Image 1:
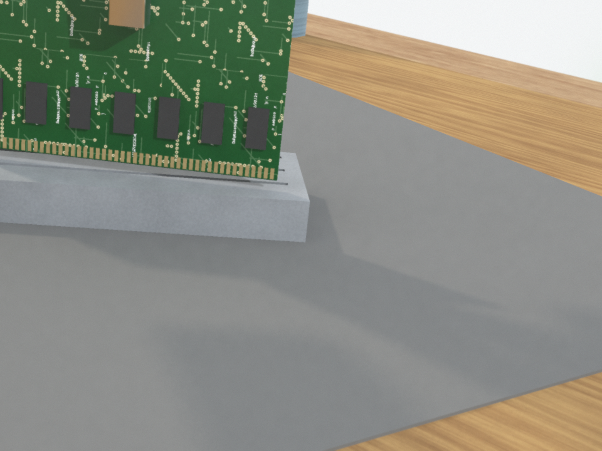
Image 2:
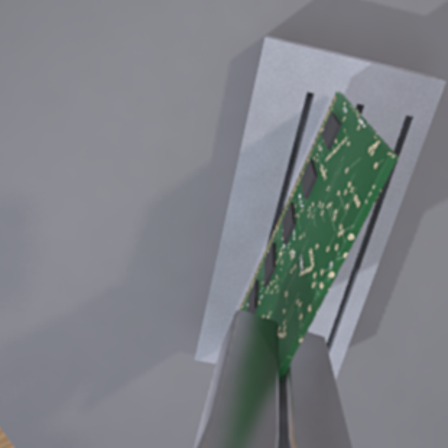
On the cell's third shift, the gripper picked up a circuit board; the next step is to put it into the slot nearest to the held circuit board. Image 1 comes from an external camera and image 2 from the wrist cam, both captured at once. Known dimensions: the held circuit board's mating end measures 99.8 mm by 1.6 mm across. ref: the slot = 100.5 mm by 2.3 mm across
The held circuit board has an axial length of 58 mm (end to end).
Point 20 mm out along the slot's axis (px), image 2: [271, 275]
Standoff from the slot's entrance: 3 mm
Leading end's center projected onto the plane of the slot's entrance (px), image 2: [274, 230]
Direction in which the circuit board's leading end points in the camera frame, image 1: [-0.10, 0.94, 0.33]
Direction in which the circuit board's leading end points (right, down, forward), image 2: [0.00, -0.34, 0.94]
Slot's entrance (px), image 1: [132, 172]
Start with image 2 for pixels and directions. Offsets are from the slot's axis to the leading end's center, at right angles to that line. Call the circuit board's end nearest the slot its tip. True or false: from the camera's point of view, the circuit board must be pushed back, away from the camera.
True
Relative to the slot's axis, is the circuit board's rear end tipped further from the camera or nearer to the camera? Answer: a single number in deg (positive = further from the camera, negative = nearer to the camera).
0.0
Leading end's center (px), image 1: [122, 162]
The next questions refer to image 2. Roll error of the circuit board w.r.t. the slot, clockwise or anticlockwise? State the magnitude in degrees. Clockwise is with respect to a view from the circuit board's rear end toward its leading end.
Clockwise, 8.4 degrees
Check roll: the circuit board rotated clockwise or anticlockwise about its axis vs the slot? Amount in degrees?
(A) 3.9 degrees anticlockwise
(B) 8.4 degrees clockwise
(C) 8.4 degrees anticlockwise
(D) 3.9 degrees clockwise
B
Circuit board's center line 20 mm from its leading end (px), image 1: [125, 101]
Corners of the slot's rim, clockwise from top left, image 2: [305, 98], [312, 99], [245, 352], [239, 351]
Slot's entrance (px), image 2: [271, 240]
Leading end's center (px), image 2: [274, 235]
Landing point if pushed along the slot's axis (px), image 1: [121, 172]
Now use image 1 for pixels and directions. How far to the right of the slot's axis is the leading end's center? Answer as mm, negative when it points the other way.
-3
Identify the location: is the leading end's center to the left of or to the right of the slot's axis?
Left
